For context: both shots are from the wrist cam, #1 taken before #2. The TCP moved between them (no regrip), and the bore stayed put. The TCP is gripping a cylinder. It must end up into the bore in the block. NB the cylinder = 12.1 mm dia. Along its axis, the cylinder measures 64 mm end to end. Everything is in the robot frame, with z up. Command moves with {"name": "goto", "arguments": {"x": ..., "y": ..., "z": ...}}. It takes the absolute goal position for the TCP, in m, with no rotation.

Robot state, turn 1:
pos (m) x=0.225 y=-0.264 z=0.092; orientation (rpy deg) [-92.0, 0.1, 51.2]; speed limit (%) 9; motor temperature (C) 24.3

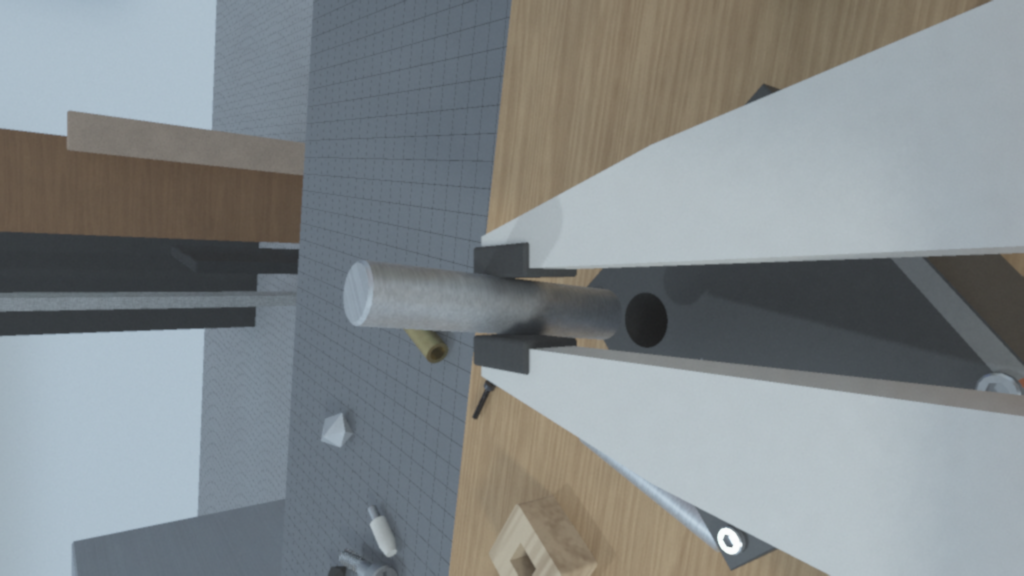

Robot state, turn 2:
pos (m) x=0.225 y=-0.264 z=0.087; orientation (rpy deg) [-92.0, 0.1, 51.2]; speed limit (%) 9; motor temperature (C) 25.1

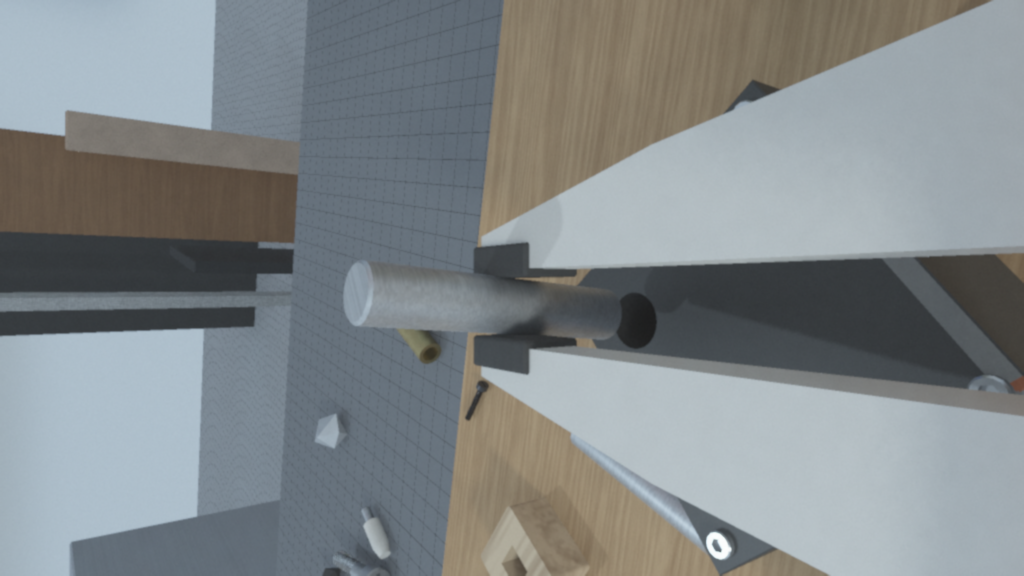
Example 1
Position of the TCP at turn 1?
x=0.225 y=-0.264 z=0.092
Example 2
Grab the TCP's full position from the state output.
x=0.225 y=-0.264 z=0.087
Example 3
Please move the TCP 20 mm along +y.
{"name": "goto", "arguments": {"x": 0.225, "y": -0.244, "z": 0.087}}
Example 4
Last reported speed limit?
9%
